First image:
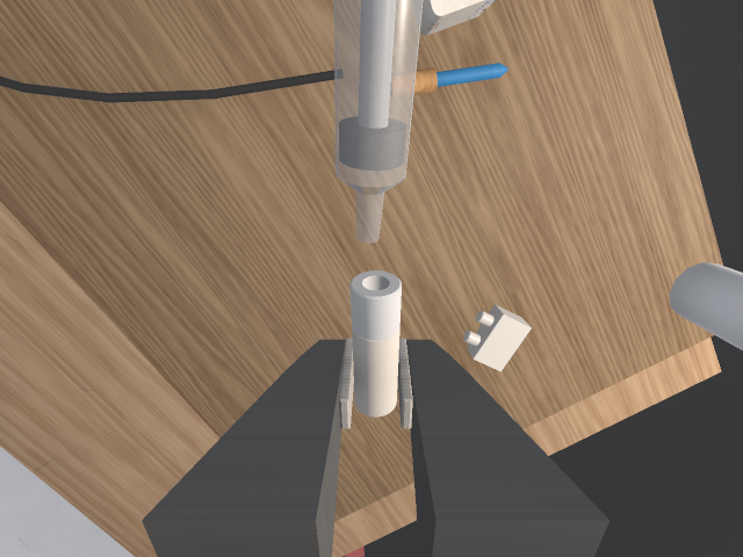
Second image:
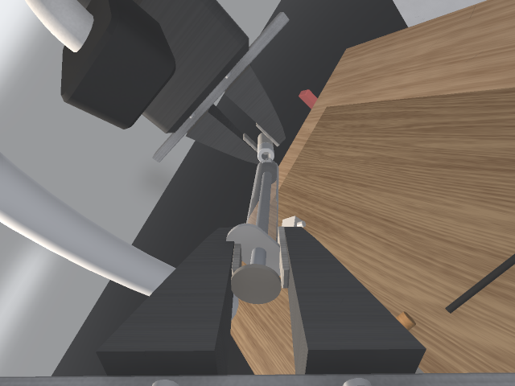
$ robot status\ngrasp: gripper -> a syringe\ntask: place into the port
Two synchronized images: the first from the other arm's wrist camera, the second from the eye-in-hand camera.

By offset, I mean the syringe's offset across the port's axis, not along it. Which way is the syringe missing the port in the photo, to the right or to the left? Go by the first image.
It's missing it to the left.

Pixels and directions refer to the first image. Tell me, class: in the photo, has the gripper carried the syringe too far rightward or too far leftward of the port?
It has carried it too far leftward.

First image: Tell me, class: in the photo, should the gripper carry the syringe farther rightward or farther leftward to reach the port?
It should carry it farther rightward.

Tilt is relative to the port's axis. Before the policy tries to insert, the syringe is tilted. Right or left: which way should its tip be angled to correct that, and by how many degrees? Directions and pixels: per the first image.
Right, 3 degrees

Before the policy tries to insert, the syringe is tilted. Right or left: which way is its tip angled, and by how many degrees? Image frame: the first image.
Left, 3 degrees

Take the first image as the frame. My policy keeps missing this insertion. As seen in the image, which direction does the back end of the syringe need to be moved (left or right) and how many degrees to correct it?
Left, 3 degrees

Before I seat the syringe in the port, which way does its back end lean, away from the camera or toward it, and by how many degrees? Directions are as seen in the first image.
Toward the camera, by 3 degrees.

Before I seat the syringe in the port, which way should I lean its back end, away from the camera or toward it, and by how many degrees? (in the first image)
Away from the camera, by 3 degrees.
